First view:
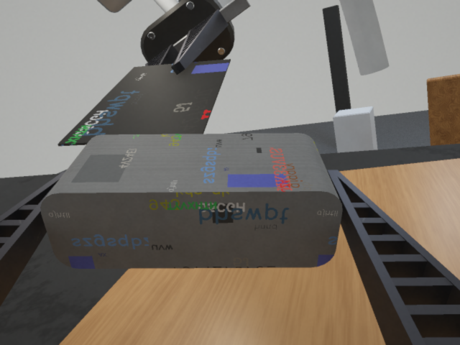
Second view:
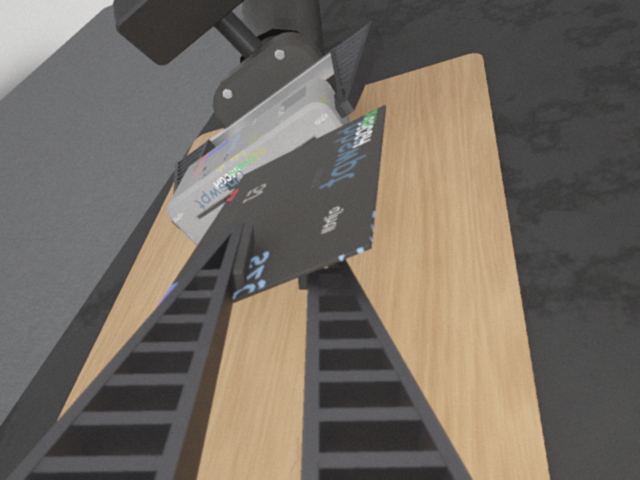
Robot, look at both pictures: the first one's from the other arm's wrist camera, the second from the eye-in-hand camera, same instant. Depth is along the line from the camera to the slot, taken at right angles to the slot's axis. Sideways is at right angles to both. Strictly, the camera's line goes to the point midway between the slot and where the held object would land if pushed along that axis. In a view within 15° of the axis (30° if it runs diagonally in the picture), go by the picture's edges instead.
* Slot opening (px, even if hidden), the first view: (203, 162)
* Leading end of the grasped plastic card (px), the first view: (127, 142)
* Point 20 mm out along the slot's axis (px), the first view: (206, 137)
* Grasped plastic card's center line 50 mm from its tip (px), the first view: (164, 88)
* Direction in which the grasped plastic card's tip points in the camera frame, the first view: [-0.12, 0.56, -0.82]
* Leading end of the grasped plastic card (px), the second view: (311, 142)
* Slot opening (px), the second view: (254, 180)
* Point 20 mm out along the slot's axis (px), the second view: (248, 205)
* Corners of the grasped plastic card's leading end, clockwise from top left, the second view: (247, 172), (381, 106), (382, 108), (248, 174)
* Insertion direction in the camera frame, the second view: [-0.01, -0.51, 0.86]
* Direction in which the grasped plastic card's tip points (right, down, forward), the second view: [0.13, -0.50, 0.85]
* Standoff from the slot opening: 10.3 mm
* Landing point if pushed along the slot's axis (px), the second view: (311, 132)
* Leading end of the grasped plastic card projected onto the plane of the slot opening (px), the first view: (119, 155)
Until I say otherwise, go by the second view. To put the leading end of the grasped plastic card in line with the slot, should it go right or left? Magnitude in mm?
Left, 17.2 mm
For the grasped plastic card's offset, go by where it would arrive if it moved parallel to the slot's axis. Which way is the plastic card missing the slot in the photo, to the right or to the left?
It's missing it to the right.
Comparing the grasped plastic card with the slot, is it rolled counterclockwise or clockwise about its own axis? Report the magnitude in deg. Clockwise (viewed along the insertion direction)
Clockwise, 5.9°
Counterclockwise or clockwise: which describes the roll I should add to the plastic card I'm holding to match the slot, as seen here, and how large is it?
Counterclockwise, 5.9°.
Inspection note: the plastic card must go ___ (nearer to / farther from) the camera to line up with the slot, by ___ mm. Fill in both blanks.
Farther from, 21.8 mm
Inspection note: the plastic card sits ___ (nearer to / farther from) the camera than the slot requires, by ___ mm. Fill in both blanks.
Nearer to, 21.8 mm
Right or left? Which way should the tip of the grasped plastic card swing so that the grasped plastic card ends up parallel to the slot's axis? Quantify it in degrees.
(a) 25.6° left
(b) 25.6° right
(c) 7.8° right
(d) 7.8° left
d
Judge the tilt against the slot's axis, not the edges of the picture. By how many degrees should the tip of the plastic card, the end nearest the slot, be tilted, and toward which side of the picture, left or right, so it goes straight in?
7.8° to the left
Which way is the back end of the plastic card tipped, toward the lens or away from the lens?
Away from the lens
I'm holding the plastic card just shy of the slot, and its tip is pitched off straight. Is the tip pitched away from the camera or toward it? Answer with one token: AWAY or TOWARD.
TOWARD
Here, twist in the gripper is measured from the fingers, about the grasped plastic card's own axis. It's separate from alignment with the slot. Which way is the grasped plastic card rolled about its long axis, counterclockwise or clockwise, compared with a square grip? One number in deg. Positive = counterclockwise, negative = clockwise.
28.0
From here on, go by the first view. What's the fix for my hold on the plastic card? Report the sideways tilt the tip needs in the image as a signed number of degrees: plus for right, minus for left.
4.4°
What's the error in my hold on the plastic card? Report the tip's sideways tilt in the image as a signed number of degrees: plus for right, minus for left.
-4.4°
